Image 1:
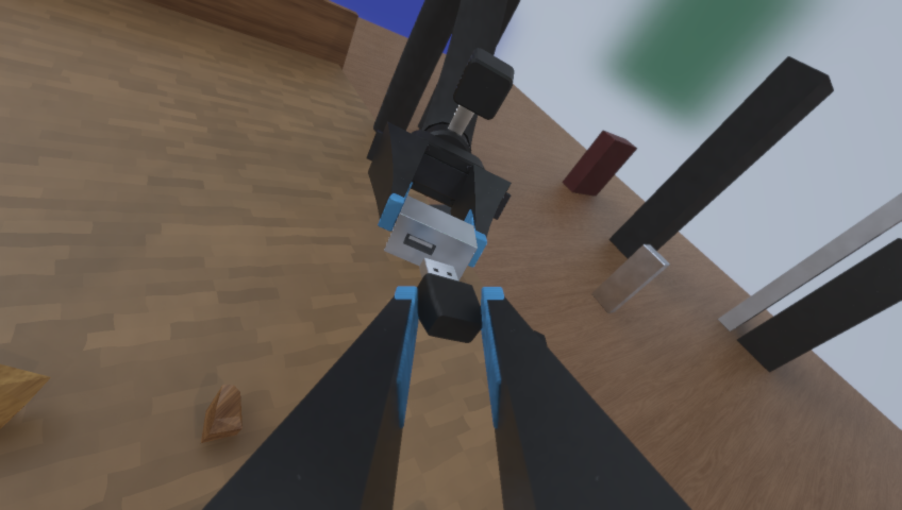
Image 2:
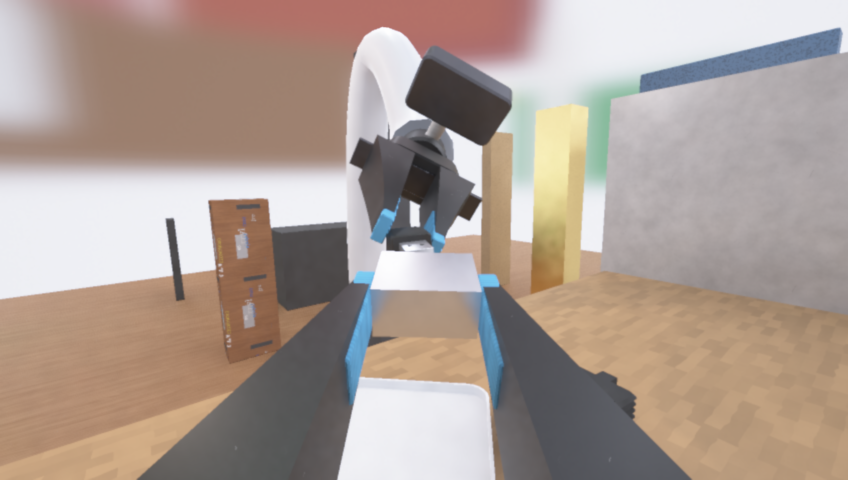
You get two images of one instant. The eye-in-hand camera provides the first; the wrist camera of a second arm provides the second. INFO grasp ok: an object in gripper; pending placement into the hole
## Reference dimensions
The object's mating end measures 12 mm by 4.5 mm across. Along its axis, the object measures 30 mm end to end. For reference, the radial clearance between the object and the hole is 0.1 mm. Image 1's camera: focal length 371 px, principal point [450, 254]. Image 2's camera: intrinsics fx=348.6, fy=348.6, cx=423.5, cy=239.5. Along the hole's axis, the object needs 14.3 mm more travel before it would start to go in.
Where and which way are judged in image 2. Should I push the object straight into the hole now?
No. Tilt the object's back end 17° right and 7° closer to the camera, pivoting on its tip. Twist it 2° counterclockwise, as seen from its back end. Shift the object 7.4 mm right and 0.7 mm farther from the camera. Then guide it straight in.

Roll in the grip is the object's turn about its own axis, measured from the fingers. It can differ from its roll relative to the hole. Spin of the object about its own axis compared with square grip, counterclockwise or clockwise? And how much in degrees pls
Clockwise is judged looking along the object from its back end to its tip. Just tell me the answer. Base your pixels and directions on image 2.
Clockwise, 29°

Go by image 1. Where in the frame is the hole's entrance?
[419, 244]

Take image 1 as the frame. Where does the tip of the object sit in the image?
[436, 266]

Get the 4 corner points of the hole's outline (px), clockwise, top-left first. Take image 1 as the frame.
[407, 232], [436, 245], [431, 255], [402, 243]

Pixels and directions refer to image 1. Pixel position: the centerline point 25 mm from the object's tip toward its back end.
[452, 318]

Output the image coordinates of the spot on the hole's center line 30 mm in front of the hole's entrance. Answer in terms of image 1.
[412, 280]

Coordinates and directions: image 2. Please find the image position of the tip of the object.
[419, 254]

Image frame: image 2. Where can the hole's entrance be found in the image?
[438, 273]

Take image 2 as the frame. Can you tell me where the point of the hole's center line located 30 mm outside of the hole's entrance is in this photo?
[437, 241]

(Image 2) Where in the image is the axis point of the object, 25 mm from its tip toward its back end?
[405, 238]

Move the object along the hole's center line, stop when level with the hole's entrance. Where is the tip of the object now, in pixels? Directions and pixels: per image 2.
[418, 271]

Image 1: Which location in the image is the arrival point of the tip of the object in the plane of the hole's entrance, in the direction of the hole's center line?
[437, 250]

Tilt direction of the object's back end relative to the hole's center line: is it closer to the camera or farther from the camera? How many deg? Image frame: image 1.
Farther, 12°

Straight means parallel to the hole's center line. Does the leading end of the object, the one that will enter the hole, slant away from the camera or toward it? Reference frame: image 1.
toward

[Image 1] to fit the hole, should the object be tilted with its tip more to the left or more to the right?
right

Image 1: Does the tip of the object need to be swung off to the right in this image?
Yes.
